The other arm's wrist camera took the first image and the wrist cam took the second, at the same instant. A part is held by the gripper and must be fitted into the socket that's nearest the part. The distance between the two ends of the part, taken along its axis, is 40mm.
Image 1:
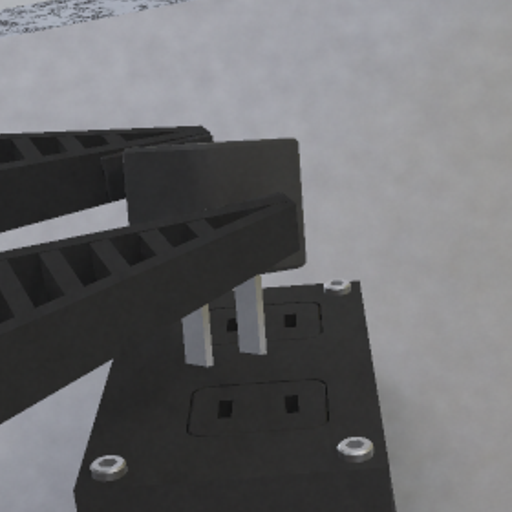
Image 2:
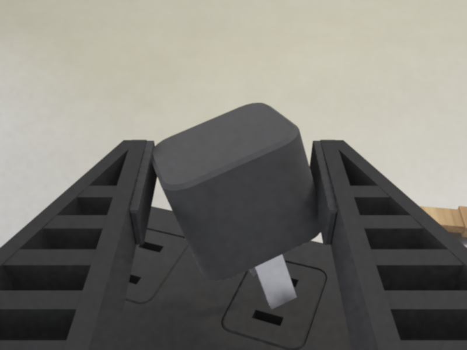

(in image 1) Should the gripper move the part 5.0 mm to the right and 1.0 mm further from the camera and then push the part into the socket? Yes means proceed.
No. Tilt the part's rear end 13.7° nearer to the camera, pivoting on its tip. Roll it 41.9° clockwise, as seen from its rear end. Then make that move, and push it straight in.

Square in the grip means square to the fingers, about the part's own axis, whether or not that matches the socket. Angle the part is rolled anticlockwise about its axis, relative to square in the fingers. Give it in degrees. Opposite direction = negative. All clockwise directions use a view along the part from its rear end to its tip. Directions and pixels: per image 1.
17.7

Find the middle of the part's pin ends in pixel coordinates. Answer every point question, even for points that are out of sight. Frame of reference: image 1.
(226, 360)

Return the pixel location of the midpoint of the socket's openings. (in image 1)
(258, 406)

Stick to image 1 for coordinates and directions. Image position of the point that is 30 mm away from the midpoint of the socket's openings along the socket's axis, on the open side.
(243, 258)

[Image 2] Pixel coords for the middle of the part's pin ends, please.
(273, 285)

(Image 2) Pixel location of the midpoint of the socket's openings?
(275, 298)

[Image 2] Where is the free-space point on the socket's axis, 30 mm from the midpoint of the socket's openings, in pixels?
(270, 209)

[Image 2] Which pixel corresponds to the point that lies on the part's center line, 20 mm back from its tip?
(248, 218)

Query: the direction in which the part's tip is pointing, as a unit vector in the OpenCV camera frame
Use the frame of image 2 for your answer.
[0.30, 0.83, 0.47]

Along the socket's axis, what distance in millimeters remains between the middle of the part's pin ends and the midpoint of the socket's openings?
10.8 mm

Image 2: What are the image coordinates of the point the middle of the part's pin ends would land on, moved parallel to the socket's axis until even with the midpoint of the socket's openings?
(274, 314)

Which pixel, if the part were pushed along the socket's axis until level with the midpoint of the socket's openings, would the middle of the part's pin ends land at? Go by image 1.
(232, 411)

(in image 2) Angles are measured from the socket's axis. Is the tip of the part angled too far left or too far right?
Too far right

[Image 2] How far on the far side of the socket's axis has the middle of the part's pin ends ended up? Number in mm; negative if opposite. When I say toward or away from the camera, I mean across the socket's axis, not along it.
-5.1

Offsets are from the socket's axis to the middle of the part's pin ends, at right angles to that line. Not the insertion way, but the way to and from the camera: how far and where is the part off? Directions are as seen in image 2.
5.1 mm too close to the camera
